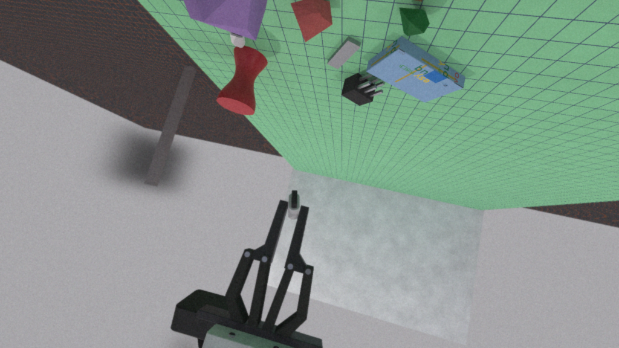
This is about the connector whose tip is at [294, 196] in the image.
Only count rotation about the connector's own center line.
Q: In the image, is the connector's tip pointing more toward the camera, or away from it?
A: toward
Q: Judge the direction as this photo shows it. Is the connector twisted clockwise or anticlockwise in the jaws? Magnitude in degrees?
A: 16° anticlockwise
